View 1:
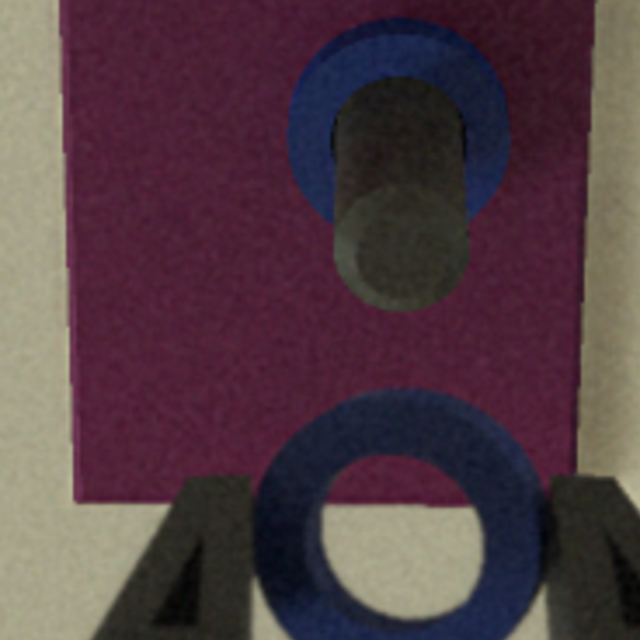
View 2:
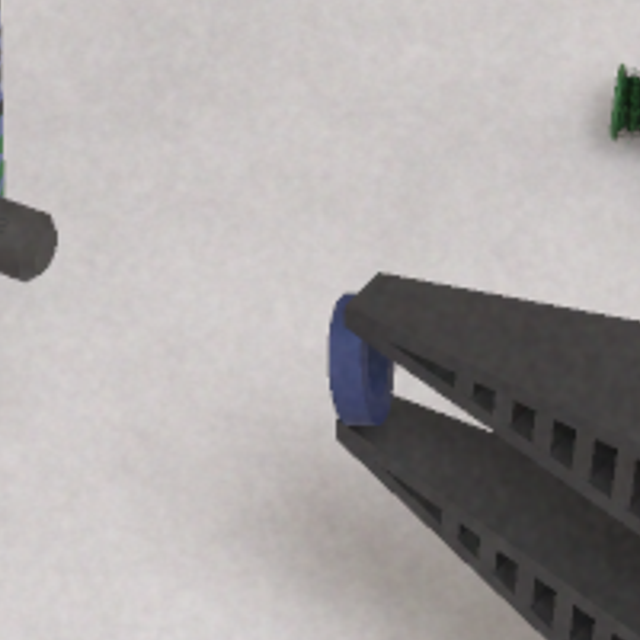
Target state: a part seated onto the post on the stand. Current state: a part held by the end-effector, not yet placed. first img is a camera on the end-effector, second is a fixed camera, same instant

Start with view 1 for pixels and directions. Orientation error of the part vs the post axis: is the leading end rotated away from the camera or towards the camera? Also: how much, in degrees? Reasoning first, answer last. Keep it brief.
Leading end at (409, 530)
10 mm back along its center line: (368, 565)
If it were straight, that would be at (411, 615)
The difference has a component of 44.9 px towards the camera
At about 17.0 px/mm, that's 44.9 / 17.0 = 2.6 mm
Its rear end leans asin(2.6 / 10) = 15° that way, so its leading end points away from the camera
Answer: 15° away
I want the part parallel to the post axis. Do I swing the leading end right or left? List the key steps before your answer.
Leading end at (409, 530)
10 mm back along its center line: (368, 565)
If it were straight, that would be at (411, 615)
The difference has a component of 41.8 px left
At about 19.12 px/mm, that's 41.8 / 19.12 = 2.2 mm
Its rear end leans asin(2.2 / 10) = 13° that way, so its leading end points right
Answer: left
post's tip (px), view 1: (401, 256)
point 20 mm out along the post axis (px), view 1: (405, 379)
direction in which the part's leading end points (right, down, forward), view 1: [0.25, -0.17, 0.95]
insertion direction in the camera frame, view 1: [0.02, -0.43, 0.90]
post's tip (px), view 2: (46, 251)
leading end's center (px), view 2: (344, 359)
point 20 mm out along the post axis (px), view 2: (191, 304)
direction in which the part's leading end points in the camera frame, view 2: [-0.97, 0.02, 0.26]
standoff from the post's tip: 40.7 mm
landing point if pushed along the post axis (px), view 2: (46, 251)
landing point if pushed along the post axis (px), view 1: (401, 256)
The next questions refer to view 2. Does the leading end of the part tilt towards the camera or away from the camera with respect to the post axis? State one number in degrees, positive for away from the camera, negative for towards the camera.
0
